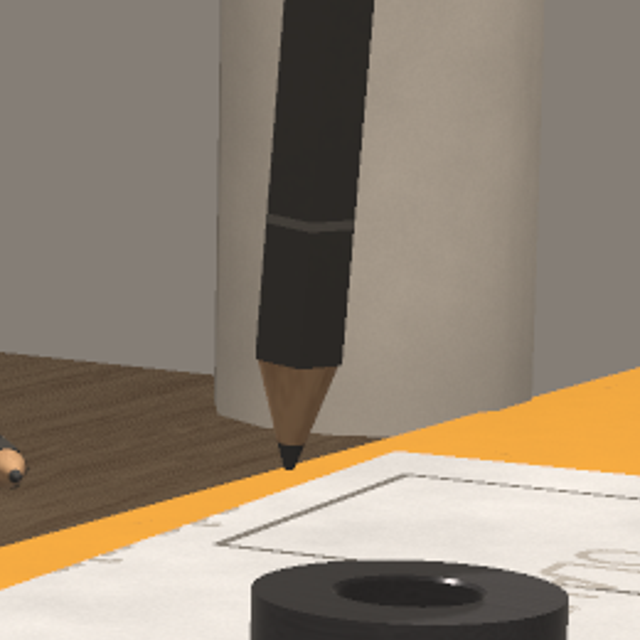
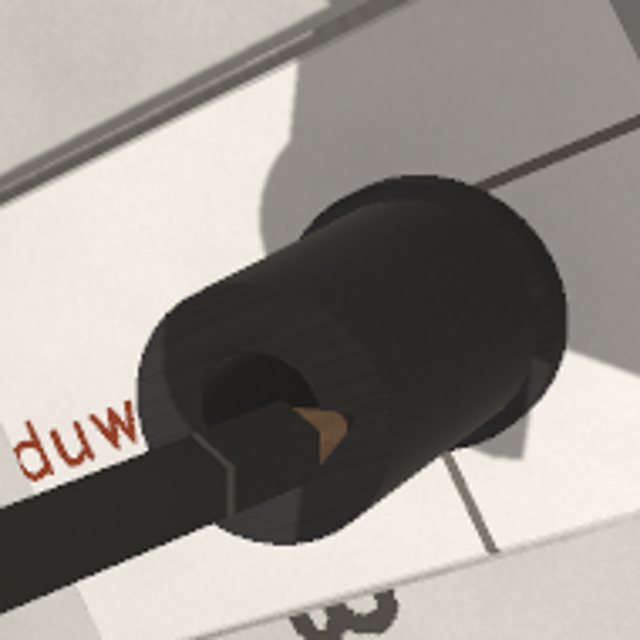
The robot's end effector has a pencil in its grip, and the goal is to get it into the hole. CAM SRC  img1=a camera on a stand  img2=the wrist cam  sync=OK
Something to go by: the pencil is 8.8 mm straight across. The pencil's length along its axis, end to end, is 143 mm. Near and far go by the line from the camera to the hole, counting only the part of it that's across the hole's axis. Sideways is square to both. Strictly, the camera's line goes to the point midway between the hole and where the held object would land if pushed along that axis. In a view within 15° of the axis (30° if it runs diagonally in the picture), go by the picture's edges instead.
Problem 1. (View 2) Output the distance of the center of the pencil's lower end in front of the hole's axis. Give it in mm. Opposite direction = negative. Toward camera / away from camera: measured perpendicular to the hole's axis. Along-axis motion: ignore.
13.4
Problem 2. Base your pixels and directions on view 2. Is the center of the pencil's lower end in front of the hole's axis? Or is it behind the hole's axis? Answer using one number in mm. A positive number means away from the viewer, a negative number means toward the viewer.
-13.4
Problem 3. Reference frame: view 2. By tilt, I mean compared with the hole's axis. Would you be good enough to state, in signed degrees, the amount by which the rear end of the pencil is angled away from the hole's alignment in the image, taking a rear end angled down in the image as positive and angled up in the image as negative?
-7°
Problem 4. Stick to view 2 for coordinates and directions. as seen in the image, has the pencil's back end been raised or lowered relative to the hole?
it's been raised.
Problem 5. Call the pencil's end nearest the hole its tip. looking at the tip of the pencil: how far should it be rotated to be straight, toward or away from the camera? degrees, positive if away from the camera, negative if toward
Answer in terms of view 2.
+6°
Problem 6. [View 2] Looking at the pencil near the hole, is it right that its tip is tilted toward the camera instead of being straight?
Yes
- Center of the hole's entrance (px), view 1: (409, 590)
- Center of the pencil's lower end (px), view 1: (289, 469)
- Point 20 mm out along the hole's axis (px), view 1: (417, 363)
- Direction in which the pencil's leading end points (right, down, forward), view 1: [-0.07, 0.95, 0.31]
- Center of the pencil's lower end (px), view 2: (350, 418)
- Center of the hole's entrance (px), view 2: (258, 415)
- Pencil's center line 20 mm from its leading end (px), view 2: (218, 472)
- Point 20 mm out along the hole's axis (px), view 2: (160, 476)
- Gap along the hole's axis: 8.8 mm
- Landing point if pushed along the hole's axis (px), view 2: (390, 391)
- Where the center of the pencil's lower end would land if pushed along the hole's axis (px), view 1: (286, 565)
